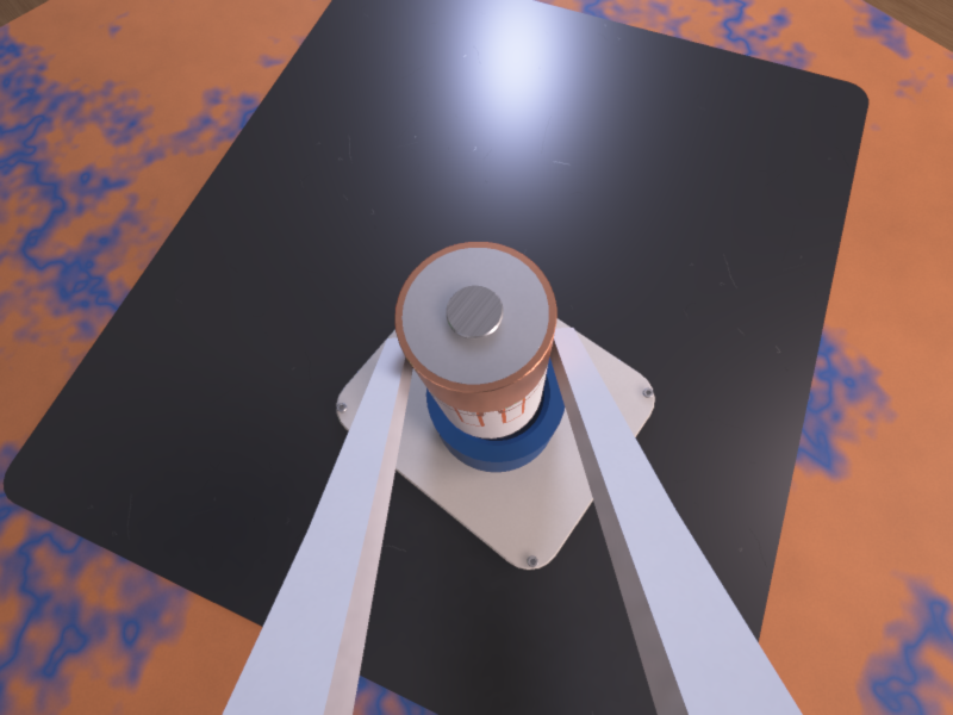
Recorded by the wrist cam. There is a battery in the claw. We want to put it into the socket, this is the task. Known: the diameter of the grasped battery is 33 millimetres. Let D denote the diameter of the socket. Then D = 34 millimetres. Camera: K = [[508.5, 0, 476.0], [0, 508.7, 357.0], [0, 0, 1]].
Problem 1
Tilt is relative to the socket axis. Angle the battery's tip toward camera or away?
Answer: toward
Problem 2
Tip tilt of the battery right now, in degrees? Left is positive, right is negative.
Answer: -2°
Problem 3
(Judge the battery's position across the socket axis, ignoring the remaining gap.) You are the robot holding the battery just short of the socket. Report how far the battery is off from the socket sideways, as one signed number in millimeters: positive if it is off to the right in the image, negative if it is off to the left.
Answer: -2.1 mm
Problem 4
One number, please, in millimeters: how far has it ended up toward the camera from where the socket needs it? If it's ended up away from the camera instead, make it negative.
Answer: +2.7 mm
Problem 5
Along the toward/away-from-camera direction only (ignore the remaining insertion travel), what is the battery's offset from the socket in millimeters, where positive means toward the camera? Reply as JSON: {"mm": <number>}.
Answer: {"mm": 2.7}
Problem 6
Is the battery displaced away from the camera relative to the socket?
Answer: No
